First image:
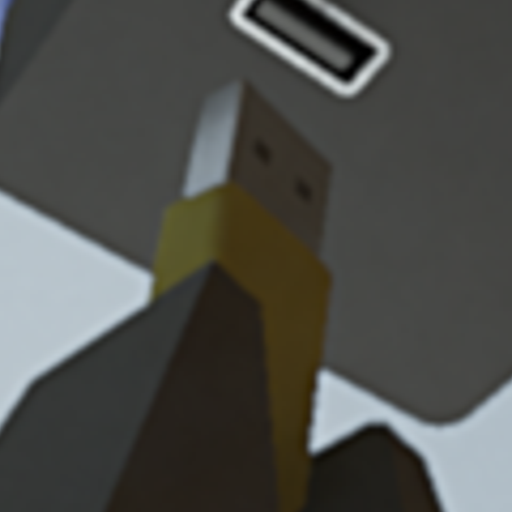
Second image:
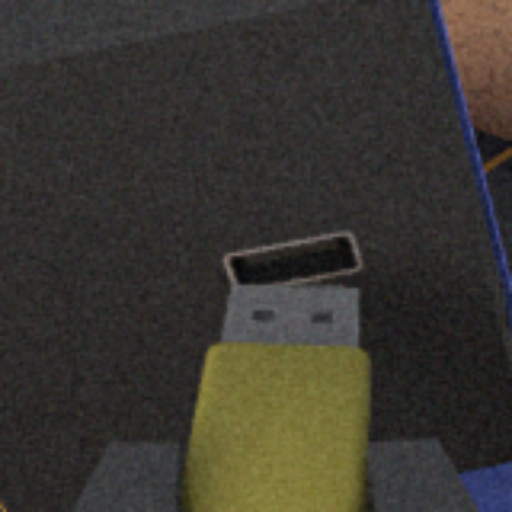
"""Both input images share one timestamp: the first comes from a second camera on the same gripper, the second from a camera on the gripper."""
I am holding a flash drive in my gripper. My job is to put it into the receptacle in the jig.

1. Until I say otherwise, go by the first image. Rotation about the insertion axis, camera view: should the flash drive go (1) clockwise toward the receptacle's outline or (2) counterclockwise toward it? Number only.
2
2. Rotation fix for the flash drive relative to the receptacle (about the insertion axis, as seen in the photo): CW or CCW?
CCW
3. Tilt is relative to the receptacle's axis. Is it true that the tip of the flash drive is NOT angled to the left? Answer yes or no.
yes
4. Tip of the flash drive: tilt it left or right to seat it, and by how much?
Left by 9°
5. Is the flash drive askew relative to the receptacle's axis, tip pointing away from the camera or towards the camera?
Towards
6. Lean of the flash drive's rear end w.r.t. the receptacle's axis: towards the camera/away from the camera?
Away
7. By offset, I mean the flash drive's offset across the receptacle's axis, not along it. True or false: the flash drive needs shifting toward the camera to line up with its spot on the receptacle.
True
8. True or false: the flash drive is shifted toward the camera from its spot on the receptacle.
False
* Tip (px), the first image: [270, 131]
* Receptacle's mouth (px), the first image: [310, 33]
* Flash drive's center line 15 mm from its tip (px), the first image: [246, 270]
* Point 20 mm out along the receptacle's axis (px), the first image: [320, 166]
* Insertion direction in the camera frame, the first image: [0.00, -0.72, 0.70]
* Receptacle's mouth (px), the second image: [293, 262]
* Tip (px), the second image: [295, 304]
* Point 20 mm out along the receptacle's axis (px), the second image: [297, 410]
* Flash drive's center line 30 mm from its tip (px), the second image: [274, 502]
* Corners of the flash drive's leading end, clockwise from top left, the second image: [231, 282], [360, 286], [359, 325], [231, 321]
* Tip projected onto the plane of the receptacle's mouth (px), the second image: [293, 229]
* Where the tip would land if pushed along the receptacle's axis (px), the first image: [267, 64]
